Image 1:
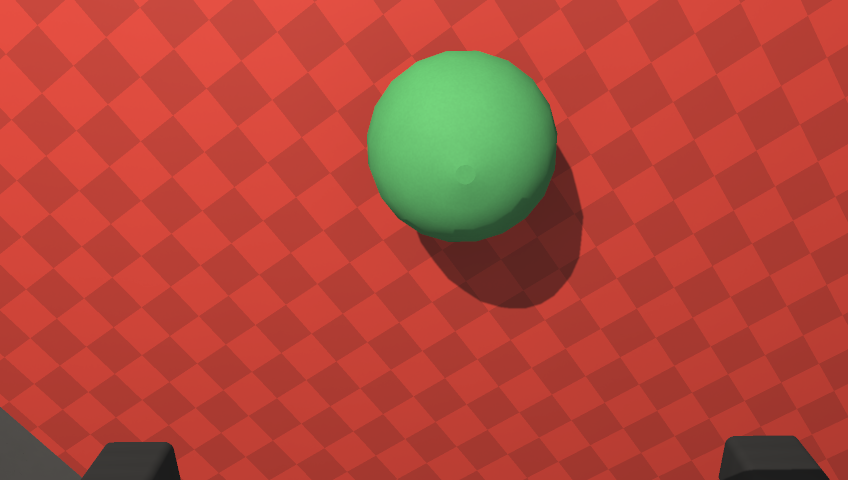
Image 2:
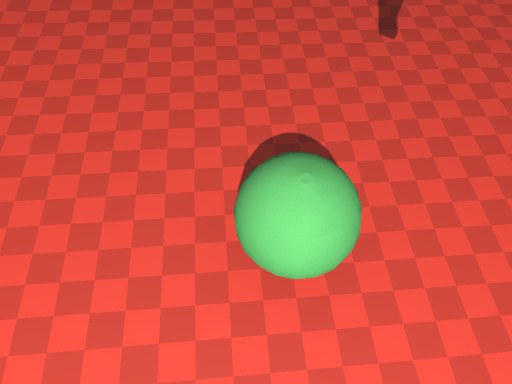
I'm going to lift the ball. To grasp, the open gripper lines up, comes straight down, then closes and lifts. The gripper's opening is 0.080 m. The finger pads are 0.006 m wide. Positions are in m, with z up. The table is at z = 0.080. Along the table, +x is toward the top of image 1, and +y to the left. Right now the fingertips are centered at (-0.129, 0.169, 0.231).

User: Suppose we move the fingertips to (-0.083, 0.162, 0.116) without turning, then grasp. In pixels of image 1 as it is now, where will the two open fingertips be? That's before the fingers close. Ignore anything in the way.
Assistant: (330, 59) and (606, 51)

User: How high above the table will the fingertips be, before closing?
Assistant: 0.036 m

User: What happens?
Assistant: A finger catches its edge, and pushes it aside.

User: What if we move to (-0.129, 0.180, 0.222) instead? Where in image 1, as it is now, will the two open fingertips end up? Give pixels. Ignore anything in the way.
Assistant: (132, 421) and (625, 416)

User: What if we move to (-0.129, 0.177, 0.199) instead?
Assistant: (203, 347) and (612, 341)

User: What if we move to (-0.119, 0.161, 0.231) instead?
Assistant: (222, 409) and (789, 403)

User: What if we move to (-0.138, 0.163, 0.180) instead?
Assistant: (297, 338) and (647, 333)

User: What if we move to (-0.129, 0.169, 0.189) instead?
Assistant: (257, 321) and (638, 315)

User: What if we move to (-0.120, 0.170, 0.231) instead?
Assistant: (166, 411) and (729, 405)
